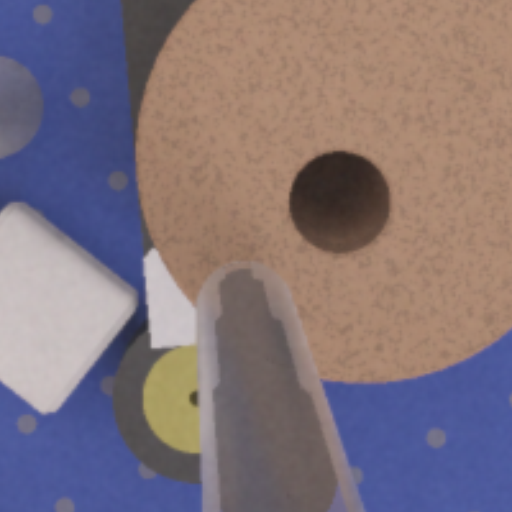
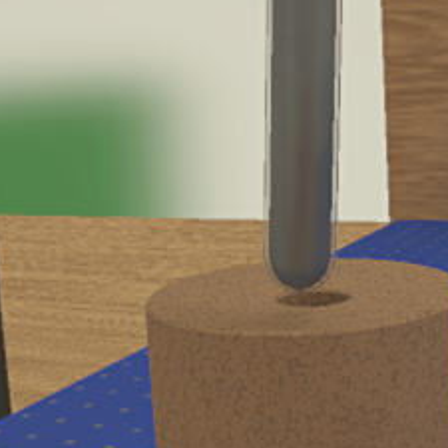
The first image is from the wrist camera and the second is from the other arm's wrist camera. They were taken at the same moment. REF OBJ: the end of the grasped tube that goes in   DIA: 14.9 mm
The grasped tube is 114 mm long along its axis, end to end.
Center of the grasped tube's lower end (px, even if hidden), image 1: (242, 297)
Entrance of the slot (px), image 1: (340, 202)
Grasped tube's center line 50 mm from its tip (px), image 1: (266, 426)
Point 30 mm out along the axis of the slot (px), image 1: (358, 240)
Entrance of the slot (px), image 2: (313, 297)
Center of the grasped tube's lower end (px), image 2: (299, 292)
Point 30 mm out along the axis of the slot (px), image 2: (306, 164)
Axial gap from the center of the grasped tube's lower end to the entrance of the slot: 6.1 mm
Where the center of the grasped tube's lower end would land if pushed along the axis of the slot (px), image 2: (300, 321)
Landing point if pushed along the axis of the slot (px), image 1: (242, 287)
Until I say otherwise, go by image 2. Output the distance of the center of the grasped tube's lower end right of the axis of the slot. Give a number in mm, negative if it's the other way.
-3.0
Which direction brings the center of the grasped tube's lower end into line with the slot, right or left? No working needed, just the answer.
Right
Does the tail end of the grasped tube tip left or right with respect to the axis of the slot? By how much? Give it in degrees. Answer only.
Right, 4.0 degrees
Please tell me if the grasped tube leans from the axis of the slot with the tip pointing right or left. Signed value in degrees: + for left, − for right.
4.0
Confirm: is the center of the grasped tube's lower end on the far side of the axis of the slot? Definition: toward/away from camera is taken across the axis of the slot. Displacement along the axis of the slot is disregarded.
No
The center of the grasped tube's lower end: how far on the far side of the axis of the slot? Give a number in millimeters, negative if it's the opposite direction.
-20.8
